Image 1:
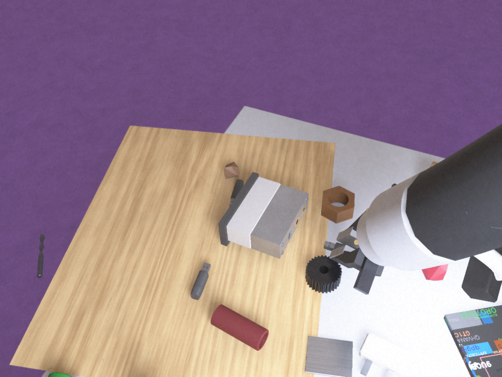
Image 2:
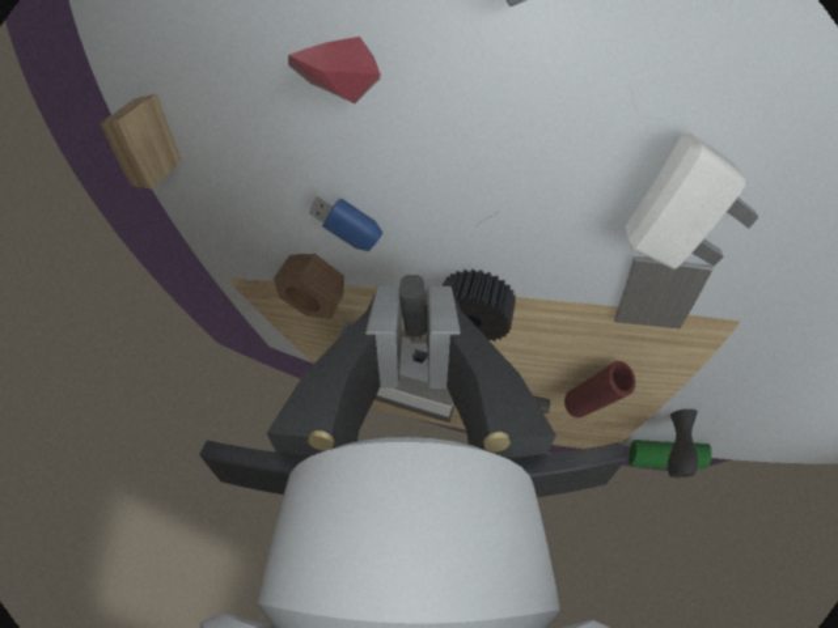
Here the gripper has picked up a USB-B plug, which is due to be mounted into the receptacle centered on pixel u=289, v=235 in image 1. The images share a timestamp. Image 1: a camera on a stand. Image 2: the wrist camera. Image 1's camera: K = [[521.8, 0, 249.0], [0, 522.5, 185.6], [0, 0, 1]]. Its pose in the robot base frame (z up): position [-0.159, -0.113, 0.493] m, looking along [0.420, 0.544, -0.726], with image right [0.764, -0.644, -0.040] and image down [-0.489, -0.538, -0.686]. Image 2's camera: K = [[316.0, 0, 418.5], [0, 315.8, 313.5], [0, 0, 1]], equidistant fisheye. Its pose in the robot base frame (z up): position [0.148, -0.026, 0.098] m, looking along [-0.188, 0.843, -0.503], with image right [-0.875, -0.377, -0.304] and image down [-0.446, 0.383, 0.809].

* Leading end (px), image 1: [324, 244]
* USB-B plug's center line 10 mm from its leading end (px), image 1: [333, 246]
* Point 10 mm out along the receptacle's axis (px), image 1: [298, 237]
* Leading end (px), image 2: [417, 337]
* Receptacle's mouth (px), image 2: [419, 356]
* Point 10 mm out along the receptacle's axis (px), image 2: [419, 349]
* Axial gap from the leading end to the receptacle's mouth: 42.1 mm
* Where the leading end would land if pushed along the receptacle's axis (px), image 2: [418, 368]
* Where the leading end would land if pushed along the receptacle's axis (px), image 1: [289, 231]
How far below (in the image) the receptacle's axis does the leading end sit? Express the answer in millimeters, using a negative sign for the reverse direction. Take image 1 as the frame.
-3.3
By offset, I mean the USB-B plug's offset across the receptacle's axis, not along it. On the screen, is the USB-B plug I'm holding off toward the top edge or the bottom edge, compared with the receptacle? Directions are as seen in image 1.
top
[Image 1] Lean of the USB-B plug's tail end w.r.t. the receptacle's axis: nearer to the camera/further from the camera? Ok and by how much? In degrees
0 degrees
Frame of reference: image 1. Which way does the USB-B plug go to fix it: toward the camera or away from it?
Away from the camera, 7.6 mm.
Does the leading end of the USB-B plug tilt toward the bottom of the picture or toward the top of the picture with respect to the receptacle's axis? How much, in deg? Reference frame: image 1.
2 degrees down
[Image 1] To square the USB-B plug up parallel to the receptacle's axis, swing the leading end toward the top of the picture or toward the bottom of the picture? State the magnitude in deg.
2 degrees up
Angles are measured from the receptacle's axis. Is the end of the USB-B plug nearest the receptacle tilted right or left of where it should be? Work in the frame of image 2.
right
